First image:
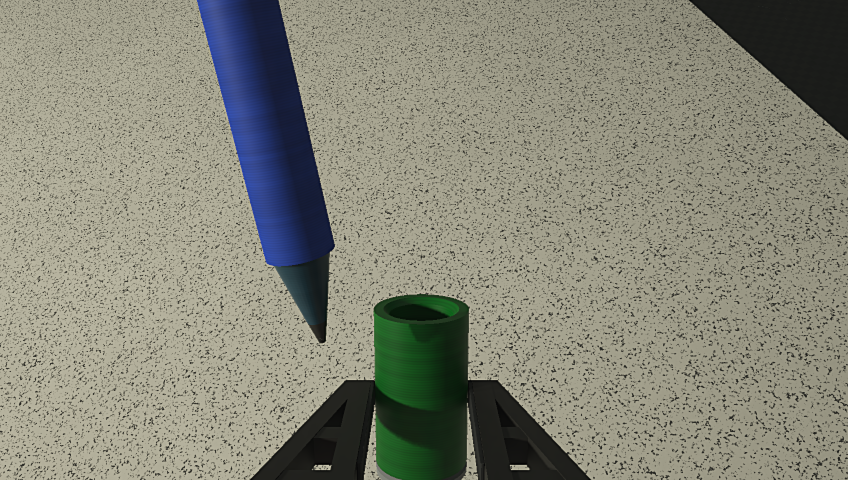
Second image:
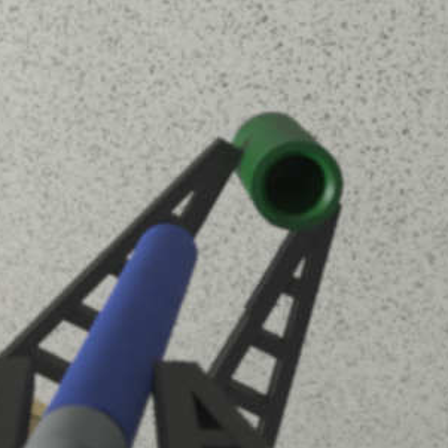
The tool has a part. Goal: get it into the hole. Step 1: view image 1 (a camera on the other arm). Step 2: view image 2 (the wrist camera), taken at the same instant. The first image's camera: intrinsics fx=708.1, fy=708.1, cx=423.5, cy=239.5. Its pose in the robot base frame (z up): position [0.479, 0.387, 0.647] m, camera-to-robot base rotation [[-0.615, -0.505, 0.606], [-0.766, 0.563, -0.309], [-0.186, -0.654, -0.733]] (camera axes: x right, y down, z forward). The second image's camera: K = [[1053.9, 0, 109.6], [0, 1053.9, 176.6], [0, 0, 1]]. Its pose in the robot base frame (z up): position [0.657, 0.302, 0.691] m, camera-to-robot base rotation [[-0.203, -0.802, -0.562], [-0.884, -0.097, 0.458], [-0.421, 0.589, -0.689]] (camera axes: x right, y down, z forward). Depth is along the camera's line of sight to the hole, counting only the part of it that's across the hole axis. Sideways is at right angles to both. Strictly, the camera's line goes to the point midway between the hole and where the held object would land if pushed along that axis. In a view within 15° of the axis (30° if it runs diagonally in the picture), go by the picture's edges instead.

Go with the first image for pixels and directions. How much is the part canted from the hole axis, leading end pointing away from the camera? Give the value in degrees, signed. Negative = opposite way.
5

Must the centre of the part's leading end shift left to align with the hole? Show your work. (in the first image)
Leading end at x=322, y=341, hole at x=421, y=308
Gap along the axis ≈ 0.2 mm
Pushed straight in, it lands at x=322, y=343
Its miss has a component of 98.8 px left
Scale that way ≈ 6.29 px/mm
Offset = 98.8 / 6.29 = 15.7 mm
Final answer: No

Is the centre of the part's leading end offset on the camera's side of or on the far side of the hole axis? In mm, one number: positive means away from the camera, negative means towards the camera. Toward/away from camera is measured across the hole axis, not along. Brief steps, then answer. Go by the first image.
The first image: leading end at x=322, y=341, hole at x=421, y=308
The second image: leading end at x=178, y=229, hole at x=297, y=186
Let g be the gap along the axis, d the offset away from the first image's camera, and s the offset to the right in the first image
s ≈ -15.7 mm
In the first image it looks -4.9 mm out along the axis: 0.95 g + 0.31 d + 0.02 s = -4.9
In the second image it looks -20.9 mm across the axis (right is positive): 0.89 d + 0.46 s = -20.9
Solving: g = 0.2 mm, d = -15.4 mm
Final answer: -15.4

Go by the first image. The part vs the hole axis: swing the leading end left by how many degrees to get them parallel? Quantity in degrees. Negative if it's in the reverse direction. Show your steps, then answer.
Leading end at x=322, y=341
30 mm back along its center line: x=273, y=143
If it were straight, that would be at x=315, y=137
The difference has a component of 40.5 px left
At about 7.39 px/mm, that's 40.5 / 7.39 = 5.5 mm
Its back end leans asin(5.5 / 30) = 11° that way, so its leading end points right
Final answer: 11
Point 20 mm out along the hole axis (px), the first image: x=421, y=192
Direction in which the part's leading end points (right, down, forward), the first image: [0.18, 0.94, 0.31]
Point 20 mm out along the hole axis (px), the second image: x=321, y=217
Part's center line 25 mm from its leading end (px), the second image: x=158, y=274
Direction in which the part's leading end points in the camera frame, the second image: [0.18, -0.22, 0.96]
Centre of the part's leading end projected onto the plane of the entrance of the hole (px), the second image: x=178, y=229
